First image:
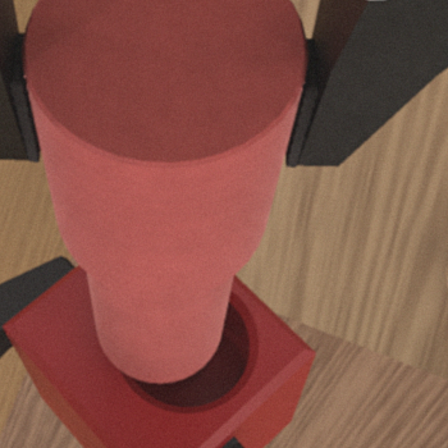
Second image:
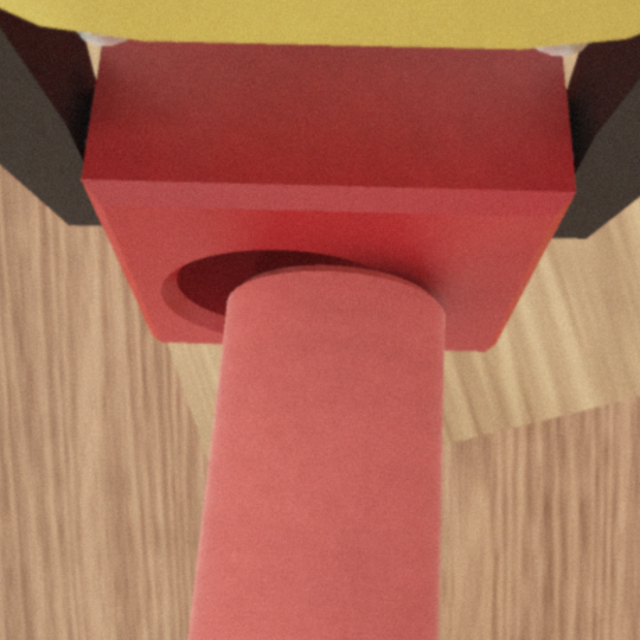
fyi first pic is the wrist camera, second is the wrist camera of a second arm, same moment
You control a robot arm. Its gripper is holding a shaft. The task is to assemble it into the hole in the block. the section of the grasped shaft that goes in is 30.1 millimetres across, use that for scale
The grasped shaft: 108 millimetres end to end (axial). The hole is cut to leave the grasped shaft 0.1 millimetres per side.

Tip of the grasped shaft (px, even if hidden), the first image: (159, 323)
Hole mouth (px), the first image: (186, 341)
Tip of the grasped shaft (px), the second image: (336, 304)
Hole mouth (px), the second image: (282, 301)
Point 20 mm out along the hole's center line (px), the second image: (276, 440)
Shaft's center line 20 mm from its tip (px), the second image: (326, 446)
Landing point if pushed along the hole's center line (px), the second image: (336, 297)
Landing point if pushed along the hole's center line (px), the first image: (159, 324)

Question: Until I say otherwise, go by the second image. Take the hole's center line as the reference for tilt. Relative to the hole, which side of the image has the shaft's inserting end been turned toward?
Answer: Right

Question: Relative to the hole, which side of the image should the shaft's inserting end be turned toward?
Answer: Left

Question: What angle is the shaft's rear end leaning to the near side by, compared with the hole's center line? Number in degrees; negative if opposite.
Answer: -1

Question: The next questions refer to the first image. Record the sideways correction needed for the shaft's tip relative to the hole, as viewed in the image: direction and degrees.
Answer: Right, 2°

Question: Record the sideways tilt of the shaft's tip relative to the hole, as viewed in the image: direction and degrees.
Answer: Left, 2°

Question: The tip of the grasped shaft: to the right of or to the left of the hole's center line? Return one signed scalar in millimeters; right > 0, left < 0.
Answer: -6

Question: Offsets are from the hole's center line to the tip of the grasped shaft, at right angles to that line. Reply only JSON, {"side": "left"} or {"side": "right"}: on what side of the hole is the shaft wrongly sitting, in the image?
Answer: {"side": "left"}

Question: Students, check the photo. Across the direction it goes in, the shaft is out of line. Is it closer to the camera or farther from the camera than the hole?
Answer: Farther

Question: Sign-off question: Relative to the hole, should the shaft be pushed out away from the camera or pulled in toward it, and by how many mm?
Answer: In toward the camera, 5 mm
